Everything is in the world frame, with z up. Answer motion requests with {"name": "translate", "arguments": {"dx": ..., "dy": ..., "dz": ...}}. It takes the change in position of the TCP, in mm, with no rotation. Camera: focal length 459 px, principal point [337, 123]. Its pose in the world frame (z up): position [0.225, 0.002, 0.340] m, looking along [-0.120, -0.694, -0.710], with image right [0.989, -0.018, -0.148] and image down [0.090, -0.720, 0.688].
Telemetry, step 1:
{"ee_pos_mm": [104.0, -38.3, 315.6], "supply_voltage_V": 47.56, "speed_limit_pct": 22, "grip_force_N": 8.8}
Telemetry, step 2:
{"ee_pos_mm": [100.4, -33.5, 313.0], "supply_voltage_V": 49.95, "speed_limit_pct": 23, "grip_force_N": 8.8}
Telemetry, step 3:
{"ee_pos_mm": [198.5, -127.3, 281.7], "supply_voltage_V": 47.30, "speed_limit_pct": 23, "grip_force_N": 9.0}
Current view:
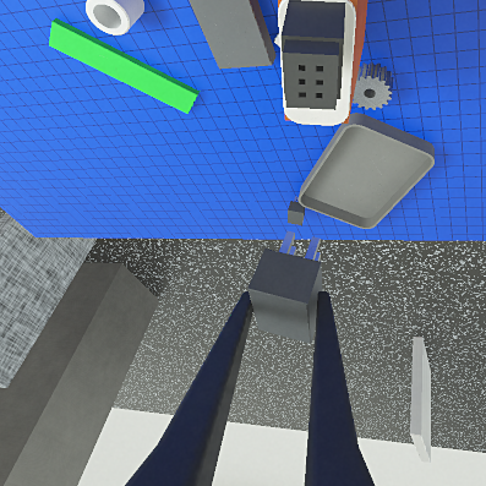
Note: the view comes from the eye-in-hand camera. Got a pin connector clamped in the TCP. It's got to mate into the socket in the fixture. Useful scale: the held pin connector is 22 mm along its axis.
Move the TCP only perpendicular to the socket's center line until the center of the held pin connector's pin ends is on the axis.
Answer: {"name": "translate", "arguments": {"dx": -5.0, "dy": -3.7, "dz": 0.6}}

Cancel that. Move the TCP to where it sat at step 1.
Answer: {"name": "translate", "arguments": {"dx": -94.5, "dy": 89.0, "dz": 33.9}}
